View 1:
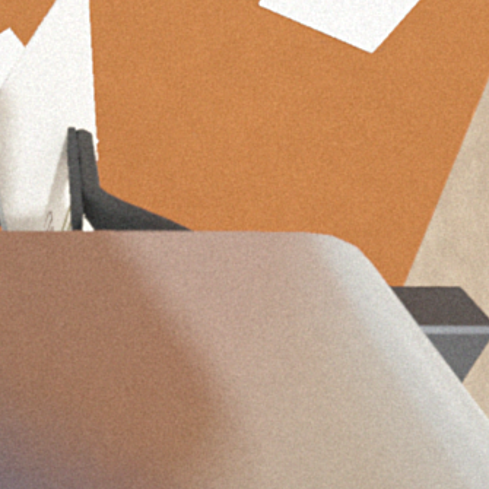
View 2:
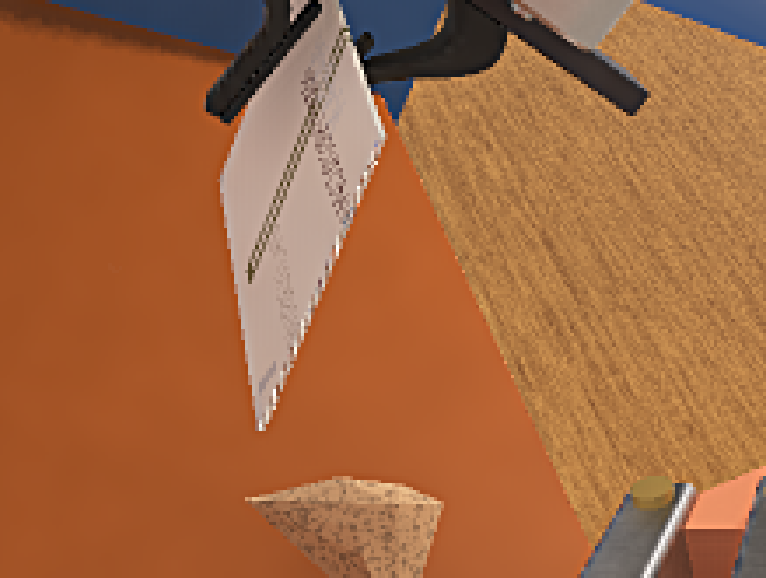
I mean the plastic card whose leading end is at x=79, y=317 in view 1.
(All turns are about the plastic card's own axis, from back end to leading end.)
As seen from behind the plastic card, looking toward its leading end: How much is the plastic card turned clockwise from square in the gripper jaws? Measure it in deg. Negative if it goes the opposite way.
16
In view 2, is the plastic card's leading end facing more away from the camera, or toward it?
toward
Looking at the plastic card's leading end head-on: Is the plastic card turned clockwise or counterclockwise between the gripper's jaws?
counterclockwise
